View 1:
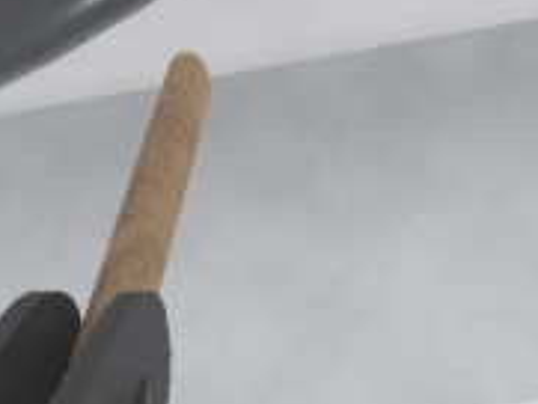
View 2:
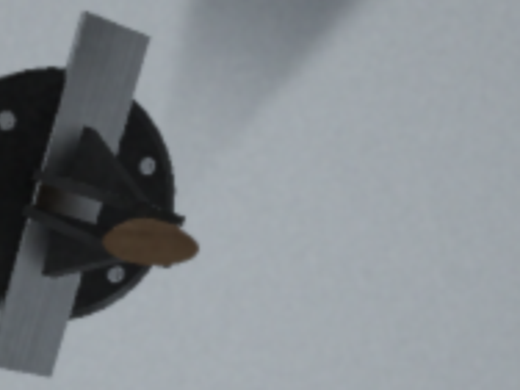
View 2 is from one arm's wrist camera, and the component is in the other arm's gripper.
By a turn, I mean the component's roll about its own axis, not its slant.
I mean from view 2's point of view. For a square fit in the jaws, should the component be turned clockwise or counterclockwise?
Clockwise
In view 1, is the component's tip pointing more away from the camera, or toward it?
Away
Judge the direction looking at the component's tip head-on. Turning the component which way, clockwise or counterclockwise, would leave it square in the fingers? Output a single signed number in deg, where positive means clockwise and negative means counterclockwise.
+12
